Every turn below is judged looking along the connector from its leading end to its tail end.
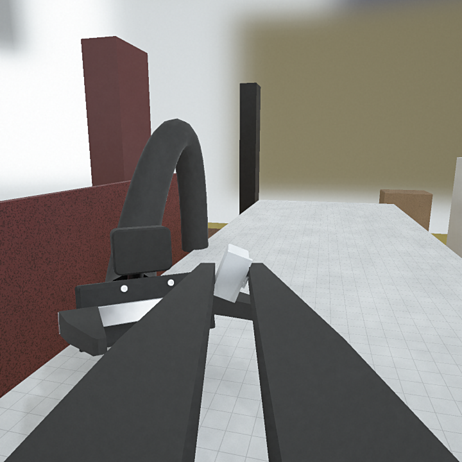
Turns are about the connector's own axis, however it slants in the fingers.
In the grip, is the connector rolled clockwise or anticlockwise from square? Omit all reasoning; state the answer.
anticlockwise
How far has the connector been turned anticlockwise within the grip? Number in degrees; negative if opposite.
22
